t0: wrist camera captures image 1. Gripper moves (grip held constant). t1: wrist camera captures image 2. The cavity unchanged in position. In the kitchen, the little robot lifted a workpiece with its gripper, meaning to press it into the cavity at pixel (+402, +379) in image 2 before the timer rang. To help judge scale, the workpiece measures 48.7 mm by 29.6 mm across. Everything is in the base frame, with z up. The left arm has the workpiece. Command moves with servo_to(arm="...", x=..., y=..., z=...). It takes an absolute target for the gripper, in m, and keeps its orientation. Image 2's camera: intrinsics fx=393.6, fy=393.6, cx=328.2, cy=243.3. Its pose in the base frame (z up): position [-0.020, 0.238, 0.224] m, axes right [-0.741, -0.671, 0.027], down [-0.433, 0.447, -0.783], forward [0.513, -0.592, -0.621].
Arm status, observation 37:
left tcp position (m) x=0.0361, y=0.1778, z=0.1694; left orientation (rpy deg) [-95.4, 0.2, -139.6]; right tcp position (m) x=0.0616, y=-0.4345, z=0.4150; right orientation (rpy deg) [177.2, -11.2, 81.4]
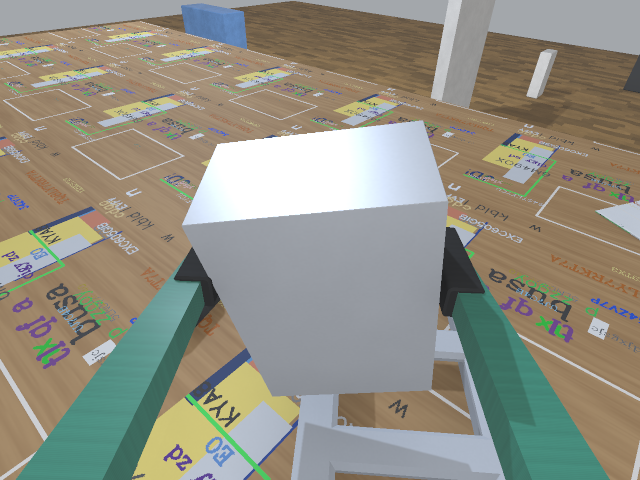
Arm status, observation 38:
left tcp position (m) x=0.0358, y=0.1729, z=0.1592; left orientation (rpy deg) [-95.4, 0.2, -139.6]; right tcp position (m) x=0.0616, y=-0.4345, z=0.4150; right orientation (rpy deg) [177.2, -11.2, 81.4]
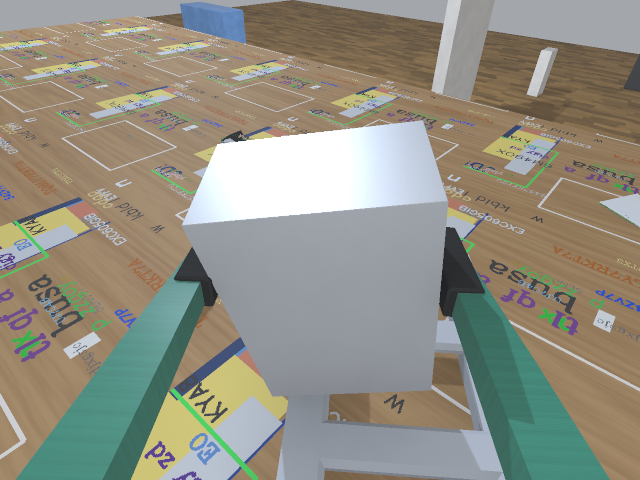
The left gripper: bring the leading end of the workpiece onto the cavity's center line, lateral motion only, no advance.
servo_to(arm="left", x=0.0200, y=0.1619, z=0.1592)
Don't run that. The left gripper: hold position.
servo_to(arm="left", x=0.0358, y=0.1729, z=0.1592)
